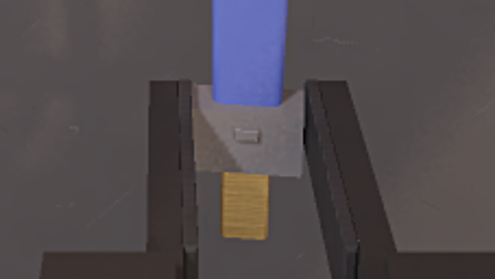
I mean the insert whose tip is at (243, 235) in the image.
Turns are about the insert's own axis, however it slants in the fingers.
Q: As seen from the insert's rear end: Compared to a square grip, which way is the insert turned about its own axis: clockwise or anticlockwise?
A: clockwise
